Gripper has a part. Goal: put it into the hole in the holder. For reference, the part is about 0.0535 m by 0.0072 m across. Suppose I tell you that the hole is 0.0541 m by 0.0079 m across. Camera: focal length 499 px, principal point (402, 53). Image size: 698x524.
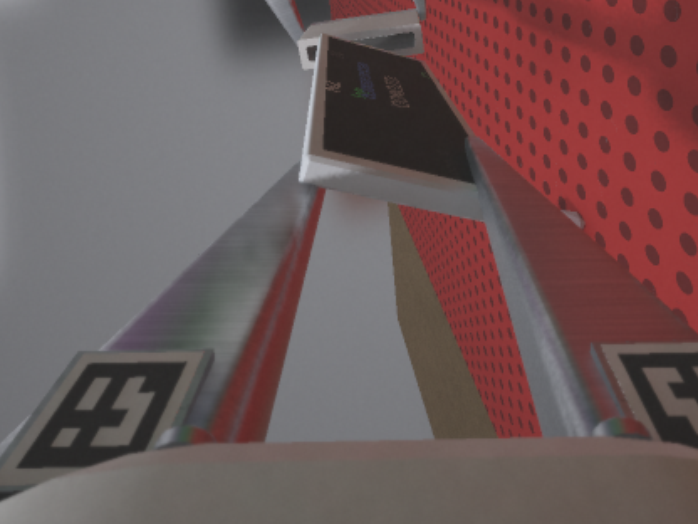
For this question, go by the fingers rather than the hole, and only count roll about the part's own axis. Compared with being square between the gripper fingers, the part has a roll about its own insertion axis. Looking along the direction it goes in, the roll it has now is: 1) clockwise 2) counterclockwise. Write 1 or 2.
1
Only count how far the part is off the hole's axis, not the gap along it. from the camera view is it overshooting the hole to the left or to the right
to the right
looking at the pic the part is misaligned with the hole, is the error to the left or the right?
to the right
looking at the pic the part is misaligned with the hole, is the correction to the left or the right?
to the left
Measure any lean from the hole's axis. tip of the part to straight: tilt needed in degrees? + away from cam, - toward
-2.7°
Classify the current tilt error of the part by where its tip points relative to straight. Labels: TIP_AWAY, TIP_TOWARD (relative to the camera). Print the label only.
TIP_AWAY
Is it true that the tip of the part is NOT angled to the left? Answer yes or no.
no
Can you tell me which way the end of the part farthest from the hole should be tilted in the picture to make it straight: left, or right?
Left
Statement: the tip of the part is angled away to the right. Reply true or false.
false
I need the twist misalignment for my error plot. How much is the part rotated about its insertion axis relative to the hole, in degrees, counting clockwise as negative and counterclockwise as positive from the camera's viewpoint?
-25.5°
